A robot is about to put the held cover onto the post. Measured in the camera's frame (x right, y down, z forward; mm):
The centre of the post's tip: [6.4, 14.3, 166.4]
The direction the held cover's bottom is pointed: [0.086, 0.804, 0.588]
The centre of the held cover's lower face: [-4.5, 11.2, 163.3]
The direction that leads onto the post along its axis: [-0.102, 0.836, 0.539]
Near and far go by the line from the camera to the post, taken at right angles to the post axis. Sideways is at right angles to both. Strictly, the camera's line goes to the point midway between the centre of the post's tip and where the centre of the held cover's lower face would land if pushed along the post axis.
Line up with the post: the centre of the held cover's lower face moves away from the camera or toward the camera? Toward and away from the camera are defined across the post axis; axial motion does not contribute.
away
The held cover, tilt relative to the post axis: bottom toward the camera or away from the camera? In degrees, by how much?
away, 4°
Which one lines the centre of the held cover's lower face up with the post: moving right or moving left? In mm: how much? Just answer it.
right, 11.1 mm
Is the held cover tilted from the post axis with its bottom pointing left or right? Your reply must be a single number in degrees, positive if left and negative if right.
-10
